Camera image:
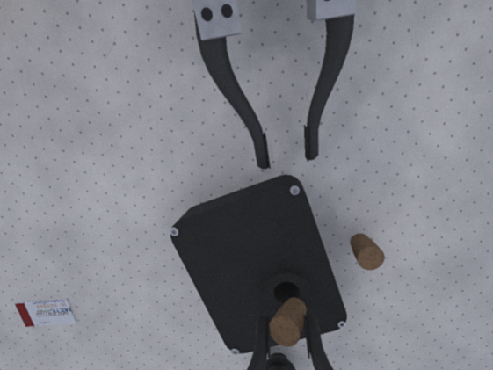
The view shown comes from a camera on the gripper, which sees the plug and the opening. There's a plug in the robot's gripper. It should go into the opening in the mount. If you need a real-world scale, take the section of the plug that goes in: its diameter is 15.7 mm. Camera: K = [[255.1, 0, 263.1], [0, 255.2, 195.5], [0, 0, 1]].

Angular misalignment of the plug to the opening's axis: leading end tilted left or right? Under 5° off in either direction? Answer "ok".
Right
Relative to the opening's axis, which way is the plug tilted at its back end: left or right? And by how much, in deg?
Left, 18.4°
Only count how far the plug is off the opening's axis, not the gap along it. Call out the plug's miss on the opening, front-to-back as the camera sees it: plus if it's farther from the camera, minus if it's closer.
+5.1 mm
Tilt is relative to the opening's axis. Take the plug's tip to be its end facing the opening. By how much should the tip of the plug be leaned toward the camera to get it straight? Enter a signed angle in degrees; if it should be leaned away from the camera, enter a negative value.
10.4°
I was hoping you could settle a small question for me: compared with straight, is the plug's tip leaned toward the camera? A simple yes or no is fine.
No
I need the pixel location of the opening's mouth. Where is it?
(286, 293)
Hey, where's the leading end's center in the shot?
(295, 307)
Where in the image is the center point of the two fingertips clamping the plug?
(286, 318)
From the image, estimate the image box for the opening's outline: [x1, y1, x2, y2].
[273, 281, 299, 303]
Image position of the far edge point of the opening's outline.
(287, 303)
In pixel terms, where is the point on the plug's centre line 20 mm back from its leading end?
(285, 327)
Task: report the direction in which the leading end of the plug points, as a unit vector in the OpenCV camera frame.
[0.37, -0.13, 0.92]
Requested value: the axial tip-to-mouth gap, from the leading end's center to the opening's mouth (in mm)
7.3 mm
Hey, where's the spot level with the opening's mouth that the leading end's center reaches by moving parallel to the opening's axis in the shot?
(294, 299)
